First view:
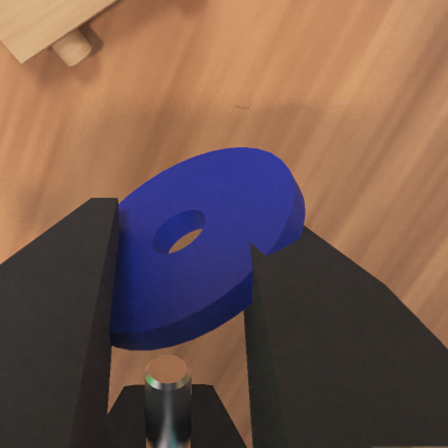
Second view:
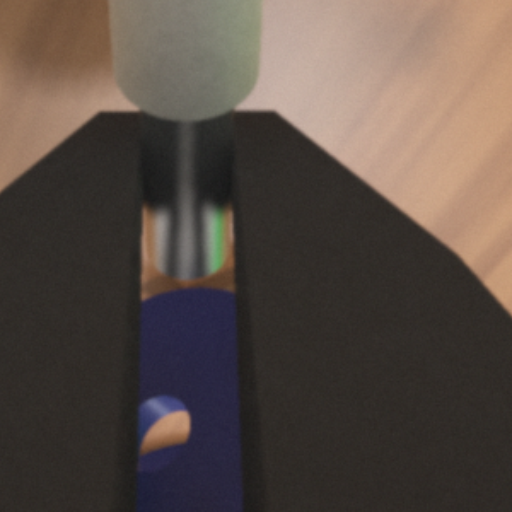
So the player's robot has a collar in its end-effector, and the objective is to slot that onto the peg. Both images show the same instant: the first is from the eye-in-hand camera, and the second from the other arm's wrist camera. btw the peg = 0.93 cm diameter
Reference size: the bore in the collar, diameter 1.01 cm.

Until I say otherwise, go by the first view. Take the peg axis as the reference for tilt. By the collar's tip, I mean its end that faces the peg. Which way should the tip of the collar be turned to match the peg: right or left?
Left
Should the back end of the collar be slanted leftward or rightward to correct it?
It should be slanted rightward.
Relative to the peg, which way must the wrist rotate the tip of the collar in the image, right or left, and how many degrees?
Left, 29.0 degrees
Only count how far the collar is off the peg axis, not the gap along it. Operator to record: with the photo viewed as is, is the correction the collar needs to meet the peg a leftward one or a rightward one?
Leftward
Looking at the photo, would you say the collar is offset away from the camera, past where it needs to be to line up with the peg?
No
